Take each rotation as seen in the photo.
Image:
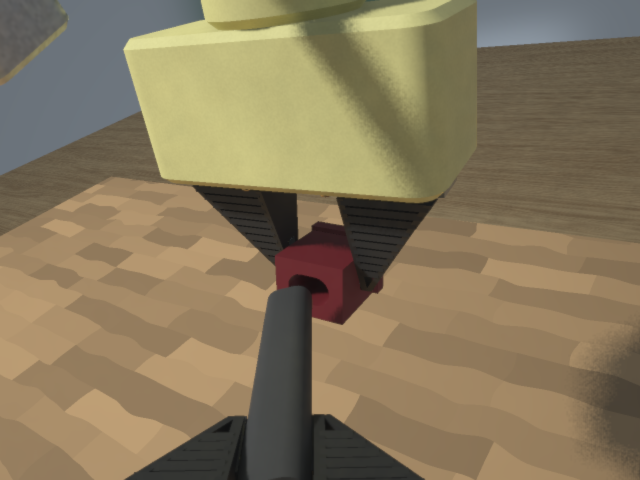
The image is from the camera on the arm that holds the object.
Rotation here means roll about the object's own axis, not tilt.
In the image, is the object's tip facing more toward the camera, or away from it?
away
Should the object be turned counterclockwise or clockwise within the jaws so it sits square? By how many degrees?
13° clockwise
